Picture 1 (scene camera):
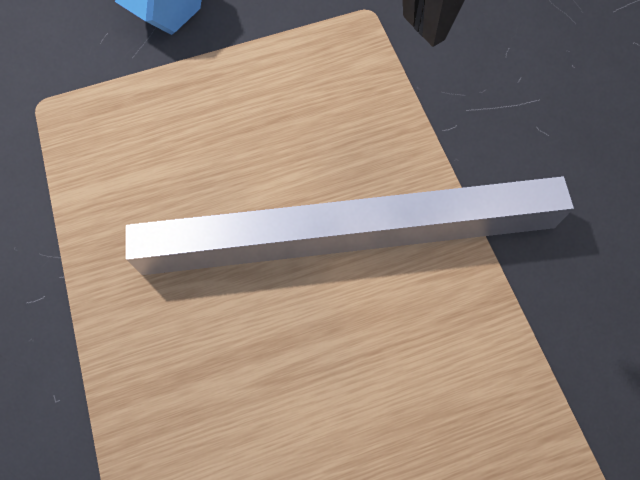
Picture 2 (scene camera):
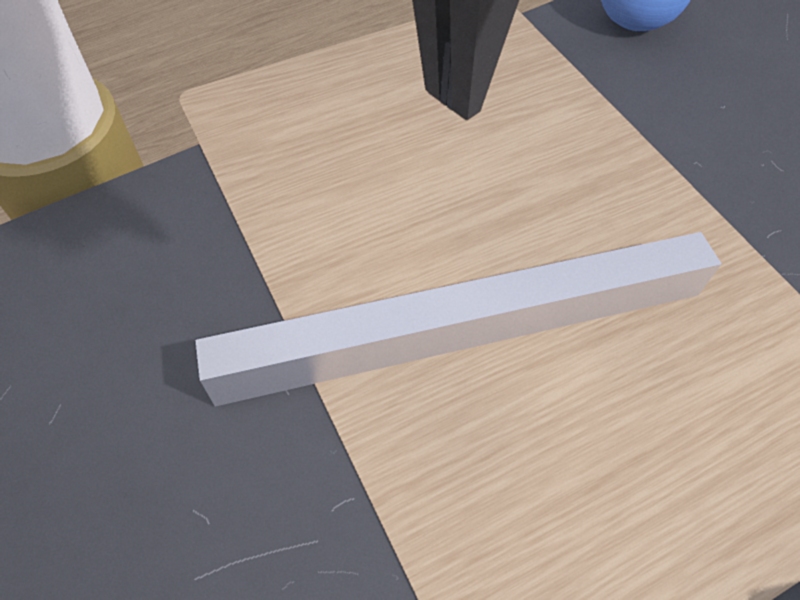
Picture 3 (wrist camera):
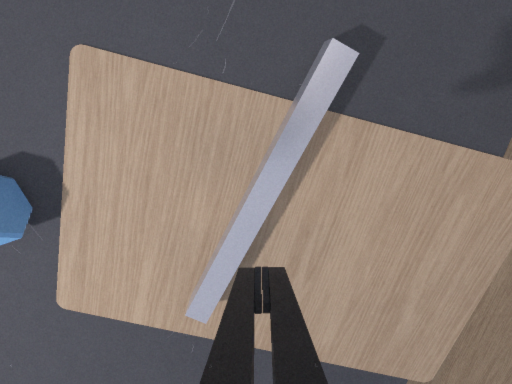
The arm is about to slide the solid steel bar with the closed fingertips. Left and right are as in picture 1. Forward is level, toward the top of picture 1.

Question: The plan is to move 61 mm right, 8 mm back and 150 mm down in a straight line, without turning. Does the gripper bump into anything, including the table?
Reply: Yes.
